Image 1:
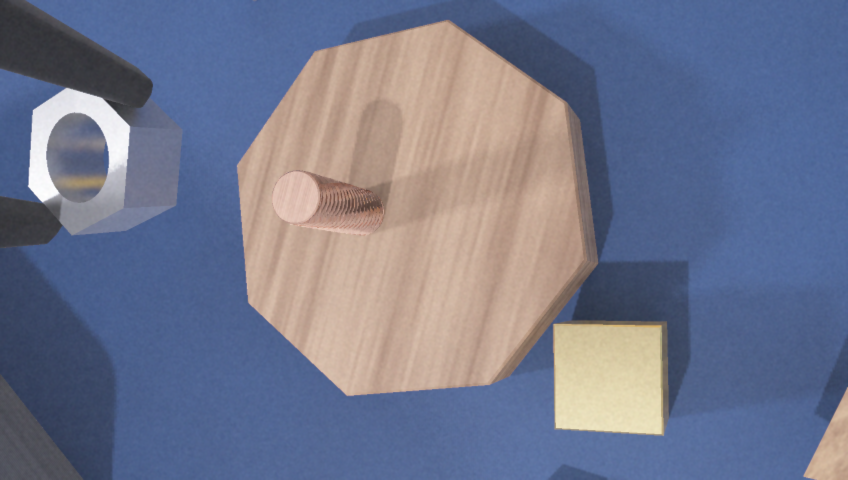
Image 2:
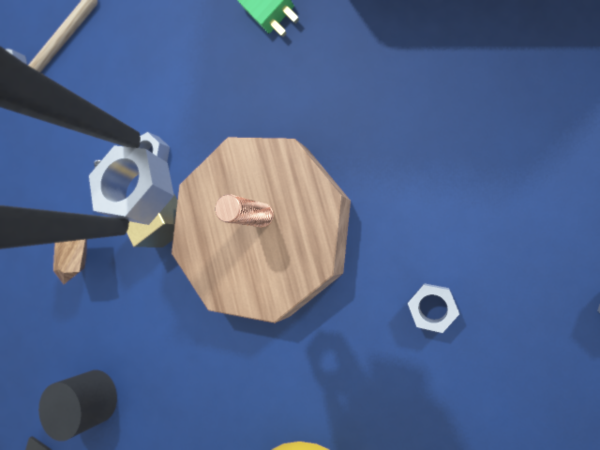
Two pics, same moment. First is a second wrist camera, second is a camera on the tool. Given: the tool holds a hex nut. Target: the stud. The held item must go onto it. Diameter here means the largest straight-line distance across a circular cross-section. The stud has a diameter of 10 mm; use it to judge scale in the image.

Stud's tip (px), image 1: (294, 197)
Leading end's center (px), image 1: (133, 158)
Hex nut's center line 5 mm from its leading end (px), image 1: (101, 158)
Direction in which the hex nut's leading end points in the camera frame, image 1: [0.44, -0.08, 0.89]
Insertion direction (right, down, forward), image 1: [0.33, 0.06, 0.94]
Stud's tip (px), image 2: (227, 208)
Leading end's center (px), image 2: (143, 191)
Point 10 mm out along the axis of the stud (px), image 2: (211, 205)
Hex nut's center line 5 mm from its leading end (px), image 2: (130, 184)
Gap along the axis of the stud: 41.3 mm
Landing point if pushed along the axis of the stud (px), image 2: (227, 208)
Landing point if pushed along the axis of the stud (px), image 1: (294, 195)
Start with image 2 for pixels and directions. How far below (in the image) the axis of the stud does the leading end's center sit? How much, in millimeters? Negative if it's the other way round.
0.0
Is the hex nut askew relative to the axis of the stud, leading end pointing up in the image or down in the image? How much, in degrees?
Down, 10.5 degrees
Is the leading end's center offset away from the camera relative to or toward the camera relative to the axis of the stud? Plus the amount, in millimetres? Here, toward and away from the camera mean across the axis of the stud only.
Toward, 0.2 mm
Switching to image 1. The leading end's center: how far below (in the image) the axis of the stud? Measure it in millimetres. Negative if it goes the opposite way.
-0.2
